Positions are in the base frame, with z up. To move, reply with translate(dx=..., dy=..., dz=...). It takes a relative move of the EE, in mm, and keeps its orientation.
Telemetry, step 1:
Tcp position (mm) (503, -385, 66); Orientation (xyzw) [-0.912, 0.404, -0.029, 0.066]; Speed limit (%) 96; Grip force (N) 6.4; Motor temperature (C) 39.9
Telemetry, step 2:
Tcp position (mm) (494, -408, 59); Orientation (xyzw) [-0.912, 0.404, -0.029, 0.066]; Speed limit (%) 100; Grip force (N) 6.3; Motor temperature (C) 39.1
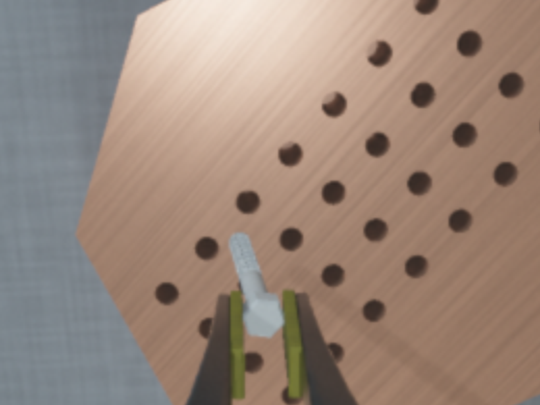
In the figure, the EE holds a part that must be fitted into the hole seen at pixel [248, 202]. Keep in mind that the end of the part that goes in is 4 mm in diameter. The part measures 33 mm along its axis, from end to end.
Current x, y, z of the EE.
(494, -408, 59)
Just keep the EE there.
translate(dx=0, dy=0, dz=0)
